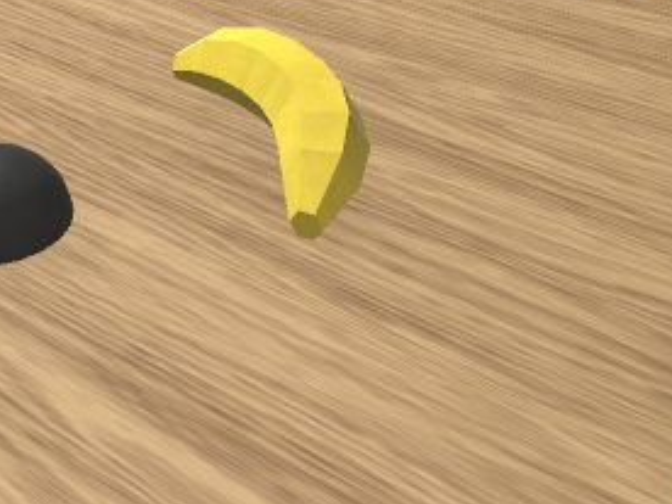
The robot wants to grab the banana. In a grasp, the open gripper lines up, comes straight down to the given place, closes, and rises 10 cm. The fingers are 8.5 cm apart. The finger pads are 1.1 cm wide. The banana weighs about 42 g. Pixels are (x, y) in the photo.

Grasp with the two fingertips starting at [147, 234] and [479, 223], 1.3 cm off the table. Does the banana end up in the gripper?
No.
